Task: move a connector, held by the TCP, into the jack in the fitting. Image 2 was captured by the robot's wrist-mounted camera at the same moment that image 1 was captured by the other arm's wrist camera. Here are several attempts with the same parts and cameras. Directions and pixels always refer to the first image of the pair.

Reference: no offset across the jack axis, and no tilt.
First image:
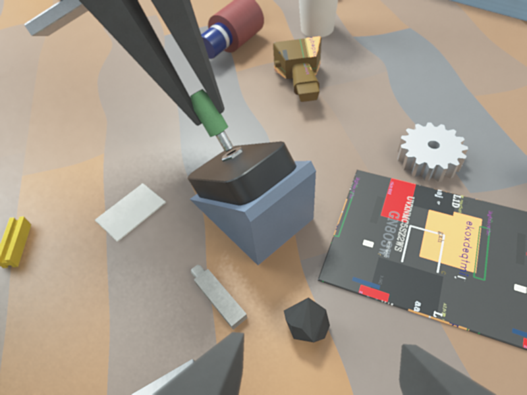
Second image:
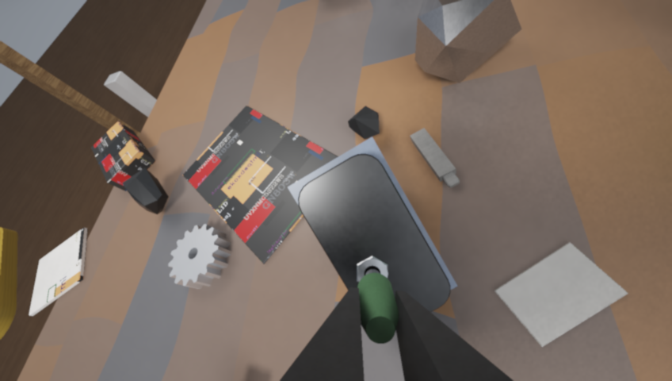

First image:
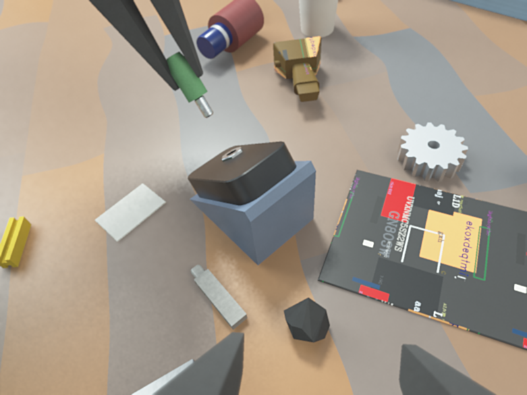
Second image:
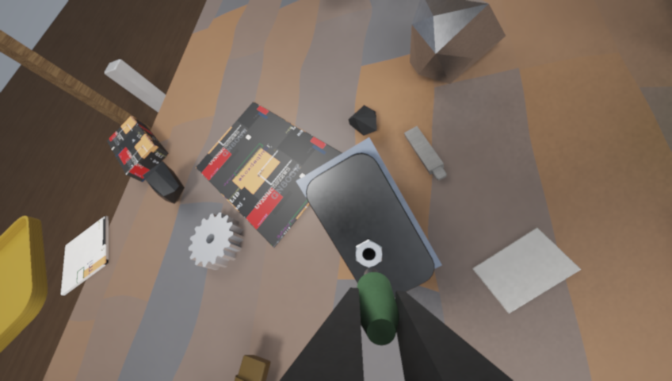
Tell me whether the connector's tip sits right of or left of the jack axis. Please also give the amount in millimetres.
0.2 mm left
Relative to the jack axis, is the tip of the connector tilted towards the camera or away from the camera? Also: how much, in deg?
0.2° away
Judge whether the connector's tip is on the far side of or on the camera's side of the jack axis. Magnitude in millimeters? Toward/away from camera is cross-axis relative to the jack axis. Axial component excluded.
1.1 mm to the camera's side

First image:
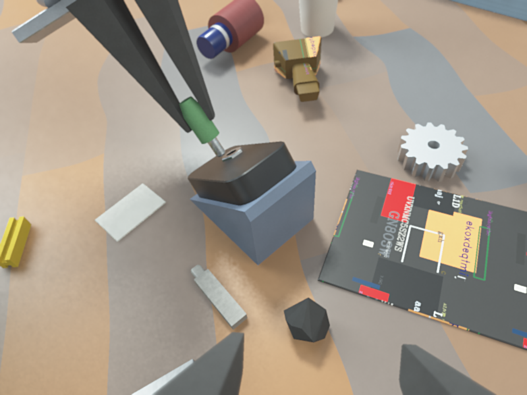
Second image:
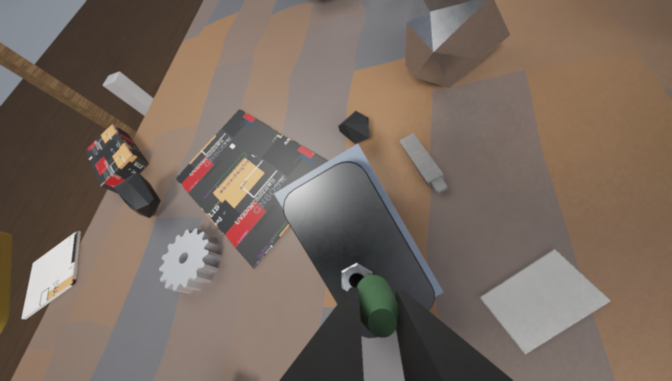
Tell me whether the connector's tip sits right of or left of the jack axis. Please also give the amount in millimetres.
5.0 mm left
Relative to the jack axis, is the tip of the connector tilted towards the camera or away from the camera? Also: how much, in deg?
6.5° away
